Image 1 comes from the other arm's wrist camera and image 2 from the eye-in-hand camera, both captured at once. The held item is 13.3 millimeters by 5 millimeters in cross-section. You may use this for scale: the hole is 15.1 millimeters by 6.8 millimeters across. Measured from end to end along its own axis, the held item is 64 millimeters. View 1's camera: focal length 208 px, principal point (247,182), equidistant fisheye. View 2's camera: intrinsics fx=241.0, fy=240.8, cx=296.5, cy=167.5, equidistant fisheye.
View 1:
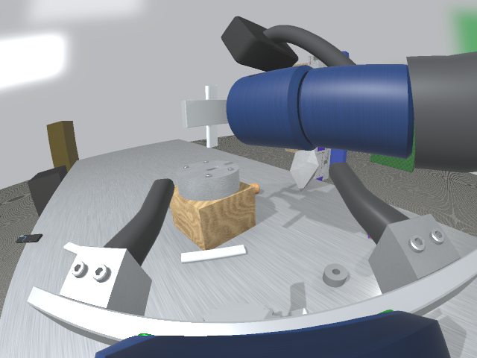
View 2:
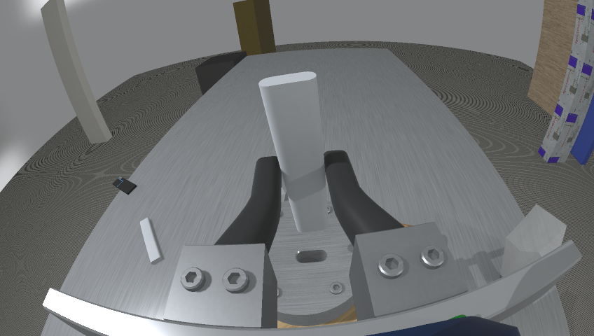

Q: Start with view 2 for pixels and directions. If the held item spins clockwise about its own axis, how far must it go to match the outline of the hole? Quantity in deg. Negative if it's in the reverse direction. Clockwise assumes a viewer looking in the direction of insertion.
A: 1

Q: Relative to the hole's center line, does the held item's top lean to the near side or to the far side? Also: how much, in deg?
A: near side, 6°

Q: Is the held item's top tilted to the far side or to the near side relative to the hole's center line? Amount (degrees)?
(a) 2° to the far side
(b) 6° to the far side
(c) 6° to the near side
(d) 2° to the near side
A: c

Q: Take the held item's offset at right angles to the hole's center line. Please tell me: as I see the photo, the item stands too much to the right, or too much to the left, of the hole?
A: Too much to the right

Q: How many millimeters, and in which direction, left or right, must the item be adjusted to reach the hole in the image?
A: 1.7 mm, left
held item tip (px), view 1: (212,146)
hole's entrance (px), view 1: (212,168)
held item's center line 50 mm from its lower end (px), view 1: (211,99)
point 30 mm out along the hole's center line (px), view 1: (210,141)
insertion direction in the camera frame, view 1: [0.03, 0.93, 0.35]
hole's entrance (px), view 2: (311,255)
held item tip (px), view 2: (312,226)
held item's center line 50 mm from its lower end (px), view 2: (295,128)
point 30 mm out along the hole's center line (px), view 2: (307,218)
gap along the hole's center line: 24.7 mm
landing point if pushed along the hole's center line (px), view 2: (315,255)
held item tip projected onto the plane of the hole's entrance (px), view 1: (214,168)

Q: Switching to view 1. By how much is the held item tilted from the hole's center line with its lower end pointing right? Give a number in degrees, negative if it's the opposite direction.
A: -2

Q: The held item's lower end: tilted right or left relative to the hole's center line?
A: left

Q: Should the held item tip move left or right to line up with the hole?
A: left

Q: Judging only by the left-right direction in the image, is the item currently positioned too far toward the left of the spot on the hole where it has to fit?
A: No
